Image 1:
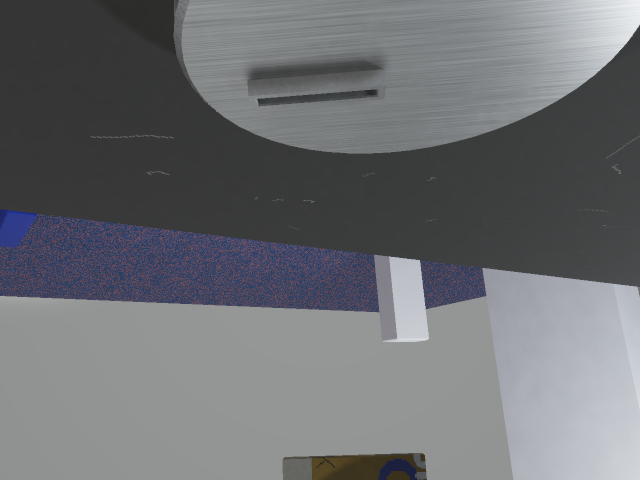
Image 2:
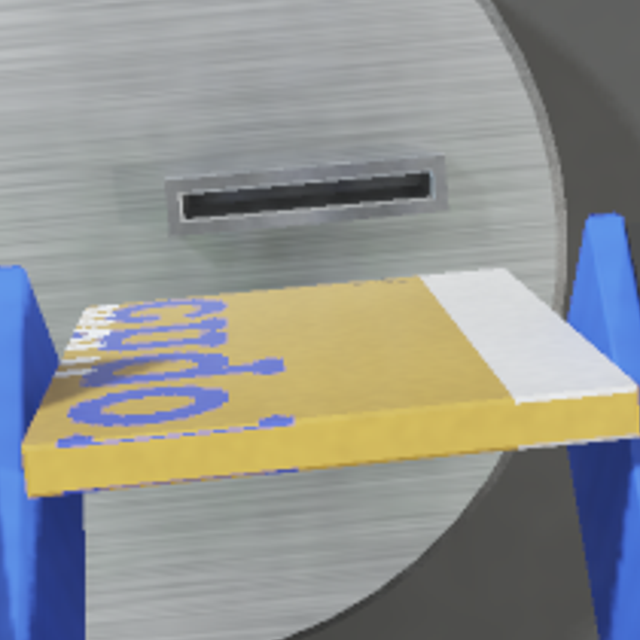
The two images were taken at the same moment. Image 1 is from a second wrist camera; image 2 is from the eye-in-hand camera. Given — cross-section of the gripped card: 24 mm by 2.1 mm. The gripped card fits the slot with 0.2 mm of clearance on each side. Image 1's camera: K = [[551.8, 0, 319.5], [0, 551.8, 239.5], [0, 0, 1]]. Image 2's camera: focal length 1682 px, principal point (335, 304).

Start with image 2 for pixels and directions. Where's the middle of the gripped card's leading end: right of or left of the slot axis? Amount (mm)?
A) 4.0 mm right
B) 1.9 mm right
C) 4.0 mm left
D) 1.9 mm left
D
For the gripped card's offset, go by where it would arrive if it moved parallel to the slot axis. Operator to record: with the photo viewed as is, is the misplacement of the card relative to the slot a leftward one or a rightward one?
Leftward
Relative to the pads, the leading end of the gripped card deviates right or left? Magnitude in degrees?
Left, 2°
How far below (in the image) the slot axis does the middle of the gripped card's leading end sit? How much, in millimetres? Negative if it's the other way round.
-0.6
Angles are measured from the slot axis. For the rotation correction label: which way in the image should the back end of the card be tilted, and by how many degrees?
Left, 2°
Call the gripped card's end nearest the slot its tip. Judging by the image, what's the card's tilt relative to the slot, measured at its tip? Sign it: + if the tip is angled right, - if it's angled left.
-2°
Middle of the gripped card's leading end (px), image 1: (353, 455)
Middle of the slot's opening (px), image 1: (317, 97)
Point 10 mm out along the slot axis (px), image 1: (320, 142)
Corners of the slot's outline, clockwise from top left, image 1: (256, 99), (377, 89), (377, 96), (258, 105)
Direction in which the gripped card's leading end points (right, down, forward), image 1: [-0.03, -0.96, 0.27]
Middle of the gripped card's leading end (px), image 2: (297, 305)
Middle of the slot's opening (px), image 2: (307, 196)
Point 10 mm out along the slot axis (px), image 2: (309, 207)
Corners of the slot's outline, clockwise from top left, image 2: (181, 195), (430, 172), (432, 197), (184, 219)
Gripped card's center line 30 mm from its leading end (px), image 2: (331, 430)
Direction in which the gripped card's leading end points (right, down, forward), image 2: [-0.07, -0.17, 0.98]
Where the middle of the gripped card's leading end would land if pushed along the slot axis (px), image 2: (287, 190)
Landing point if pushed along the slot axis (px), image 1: (326, 99)
